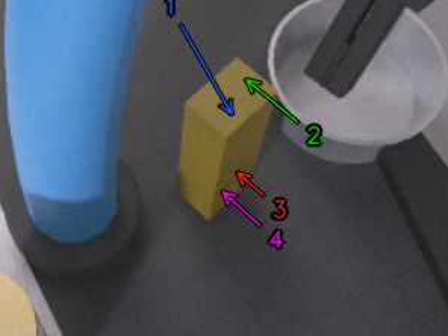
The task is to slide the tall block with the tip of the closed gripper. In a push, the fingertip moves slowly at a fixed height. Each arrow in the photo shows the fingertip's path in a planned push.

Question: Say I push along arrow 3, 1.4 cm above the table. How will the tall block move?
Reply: It slides, and turns counterclockwise by about 35° (seen from above).
